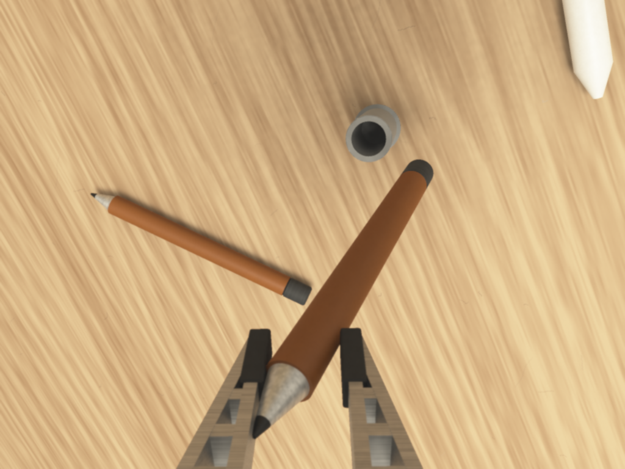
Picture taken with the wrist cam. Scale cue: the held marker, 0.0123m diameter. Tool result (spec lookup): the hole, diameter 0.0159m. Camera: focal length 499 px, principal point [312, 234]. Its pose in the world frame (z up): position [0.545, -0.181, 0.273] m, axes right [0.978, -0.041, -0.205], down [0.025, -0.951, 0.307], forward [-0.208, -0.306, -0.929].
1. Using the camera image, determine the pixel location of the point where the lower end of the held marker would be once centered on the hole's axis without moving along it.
[366, 141]
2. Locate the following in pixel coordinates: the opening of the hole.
[368, 139]
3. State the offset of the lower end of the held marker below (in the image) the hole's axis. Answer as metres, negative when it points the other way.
0.0127
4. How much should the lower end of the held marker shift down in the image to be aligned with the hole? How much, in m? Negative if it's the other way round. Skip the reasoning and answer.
-0.0127
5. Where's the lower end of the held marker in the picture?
[419, 171]
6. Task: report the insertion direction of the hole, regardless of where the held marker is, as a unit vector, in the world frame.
[0.00, 0.00, -1.00]
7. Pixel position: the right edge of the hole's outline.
[386, 139]
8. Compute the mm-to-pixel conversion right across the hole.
2.2
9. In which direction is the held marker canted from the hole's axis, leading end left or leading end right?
right
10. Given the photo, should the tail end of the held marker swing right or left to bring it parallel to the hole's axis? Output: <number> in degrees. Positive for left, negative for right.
-11.8
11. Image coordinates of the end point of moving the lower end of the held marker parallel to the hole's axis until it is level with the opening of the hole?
[420, 168]
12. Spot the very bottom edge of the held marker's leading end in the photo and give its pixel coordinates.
[419, 182]
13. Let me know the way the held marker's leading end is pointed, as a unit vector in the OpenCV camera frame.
[0.40, -0.46, 0.79]
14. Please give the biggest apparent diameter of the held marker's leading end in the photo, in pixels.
24 px
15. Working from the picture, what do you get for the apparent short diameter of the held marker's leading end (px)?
22 px
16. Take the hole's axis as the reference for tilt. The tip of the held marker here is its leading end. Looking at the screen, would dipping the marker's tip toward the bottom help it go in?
Yes
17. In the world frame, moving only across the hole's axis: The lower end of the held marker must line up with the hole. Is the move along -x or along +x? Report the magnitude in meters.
-x, 0.0232 m
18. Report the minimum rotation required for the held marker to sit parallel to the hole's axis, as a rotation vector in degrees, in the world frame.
[-10, 12, 0]
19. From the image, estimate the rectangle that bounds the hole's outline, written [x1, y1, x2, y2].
[351, 121, 386, 156]
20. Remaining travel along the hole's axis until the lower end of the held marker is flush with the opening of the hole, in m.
Can't tell exactly when looking along the axis: roughly 0.0000 to 0.0110 m. A look from the side would help.
